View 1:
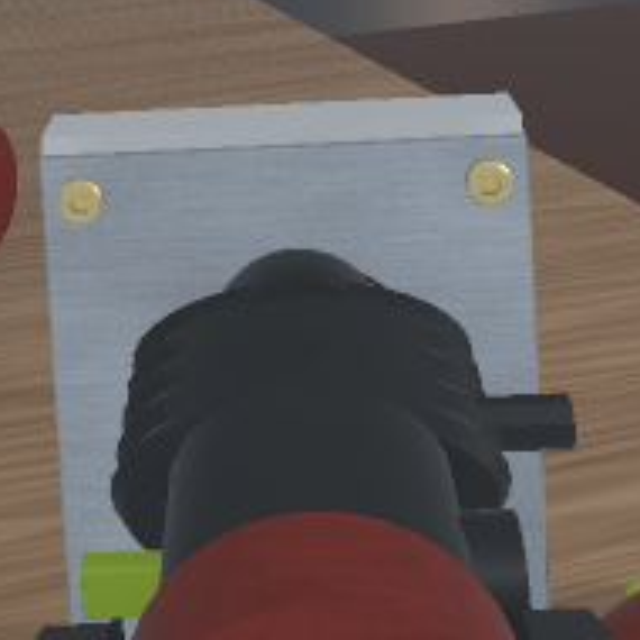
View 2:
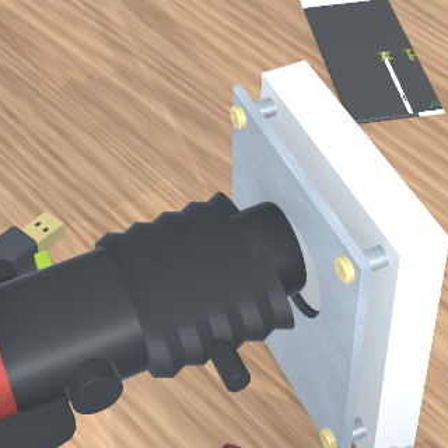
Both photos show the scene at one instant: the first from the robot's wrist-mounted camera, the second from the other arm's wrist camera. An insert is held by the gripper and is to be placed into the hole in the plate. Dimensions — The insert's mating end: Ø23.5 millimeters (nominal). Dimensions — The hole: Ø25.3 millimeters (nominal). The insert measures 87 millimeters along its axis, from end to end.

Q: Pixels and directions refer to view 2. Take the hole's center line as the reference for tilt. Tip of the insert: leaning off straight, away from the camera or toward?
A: Toward

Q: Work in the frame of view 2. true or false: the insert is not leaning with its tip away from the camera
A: true

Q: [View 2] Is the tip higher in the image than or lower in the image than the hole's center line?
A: higher

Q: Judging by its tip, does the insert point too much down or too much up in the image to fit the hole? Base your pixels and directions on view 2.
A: up

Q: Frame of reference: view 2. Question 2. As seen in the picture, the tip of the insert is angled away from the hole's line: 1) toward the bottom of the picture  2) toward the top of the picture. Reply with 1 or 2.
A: 2

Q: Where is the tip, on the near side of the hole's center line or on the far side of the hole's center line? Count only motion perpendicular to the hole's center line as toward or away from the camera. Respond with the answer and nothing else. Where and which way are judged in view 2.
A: near side

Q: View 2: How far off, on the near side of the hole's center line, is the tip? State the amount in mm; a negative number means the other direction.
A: +2.6
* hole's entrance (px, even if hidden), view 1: (320, 362)
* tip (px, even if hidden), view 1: (299, 329)
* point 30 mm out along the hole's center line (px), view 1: (330, 469)
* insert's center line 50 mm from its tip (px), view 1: (313, 544)
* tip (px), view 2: (285, 245)
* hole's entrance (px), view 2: (294, 264)
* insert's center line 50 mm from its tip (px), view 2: (94, 318)
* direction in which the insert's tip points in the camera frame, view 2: [0.91, -0.30, 0.28]
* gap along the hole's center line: 1.3 mm
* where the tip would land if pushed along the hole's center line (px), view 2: (290, 243)
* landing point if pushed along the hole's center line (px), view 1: (299, 325)

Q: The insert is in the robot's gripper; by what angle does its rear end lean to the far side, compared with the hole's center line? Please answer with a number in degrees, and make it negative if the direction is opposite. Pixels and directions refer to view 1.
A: +2.8

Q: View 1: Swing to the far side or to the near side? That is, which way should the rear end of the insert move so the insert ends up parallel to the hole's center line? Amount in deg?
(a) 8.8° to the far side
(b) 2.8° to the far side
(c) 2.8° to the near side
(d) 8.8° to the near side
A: c
